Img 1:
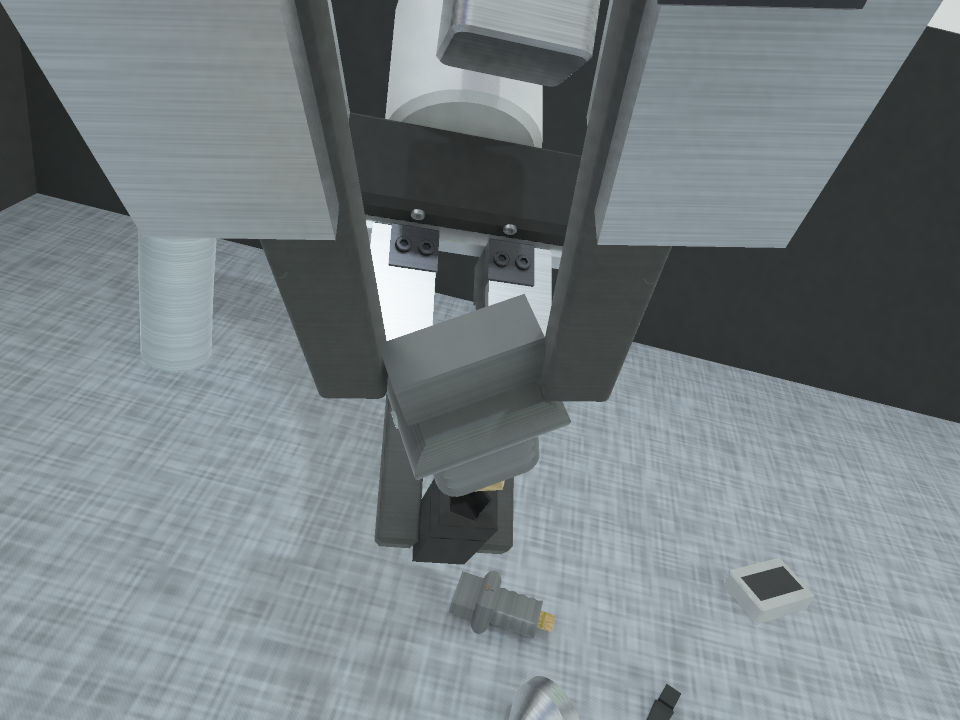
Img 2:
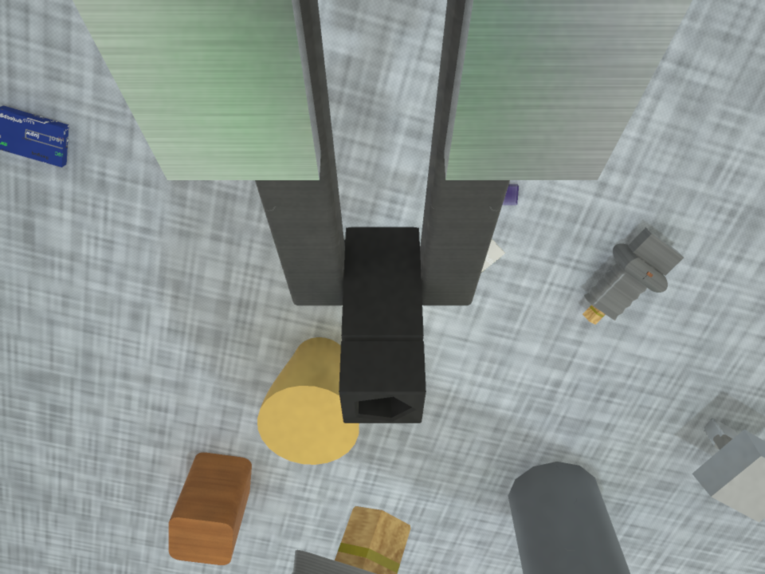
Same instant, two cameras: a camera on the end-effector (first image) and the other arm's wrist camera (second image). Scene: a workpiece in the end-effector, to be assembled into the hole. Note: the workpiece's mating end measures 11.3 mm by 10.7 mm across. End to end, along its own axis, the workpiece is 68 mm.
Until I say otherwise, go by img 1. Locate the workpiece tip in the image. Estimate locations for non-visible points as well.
[488, 473]
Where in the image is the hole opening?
[468, 499]
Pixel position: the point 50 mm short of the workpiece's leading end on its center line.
[470, 386]
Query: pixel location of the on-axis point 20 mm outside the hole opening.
[486, 475]
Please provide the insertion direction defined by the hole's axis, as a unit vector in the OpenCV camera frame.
[-0.25, 0.46, 0.85]
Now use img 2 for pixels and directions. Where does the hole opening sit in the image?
[382, 409]
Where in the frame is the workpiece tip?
[382, 517]
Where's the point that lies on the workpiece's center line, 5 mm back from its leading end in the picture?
[374, 544]
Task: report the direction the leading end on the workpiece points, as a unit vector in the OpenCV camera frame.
[0.32, -0.79, 0.53]
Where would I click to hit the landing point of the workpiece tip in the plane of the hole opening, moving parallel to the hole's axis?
[382, 409]
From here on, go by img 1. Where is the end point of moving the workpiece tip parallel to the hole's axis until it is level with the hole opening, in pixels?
[468, 499]
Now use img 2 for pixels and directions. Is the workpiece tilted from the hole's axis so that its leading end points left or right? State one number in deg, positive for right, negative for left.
19
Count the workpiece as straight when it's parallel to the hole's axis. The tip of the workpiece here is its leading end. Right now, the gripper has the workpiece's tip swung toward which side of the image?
Right
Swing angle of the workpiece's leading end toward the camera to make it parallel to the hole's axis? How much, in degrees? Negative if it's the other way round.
0
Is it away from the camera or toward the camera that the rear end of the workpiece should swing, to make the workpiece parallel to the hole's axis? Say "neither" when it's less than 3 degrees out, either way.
neither
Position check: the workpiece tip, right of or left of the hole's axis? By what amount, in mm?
0 mm
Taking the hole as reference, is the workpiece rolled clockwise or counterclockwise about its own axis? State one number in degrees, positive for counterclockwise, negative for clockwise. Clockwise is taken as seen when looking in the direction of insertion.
20
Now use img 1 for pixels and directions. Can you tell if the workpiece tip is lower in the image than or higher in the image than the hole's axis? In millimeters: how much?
0 mm
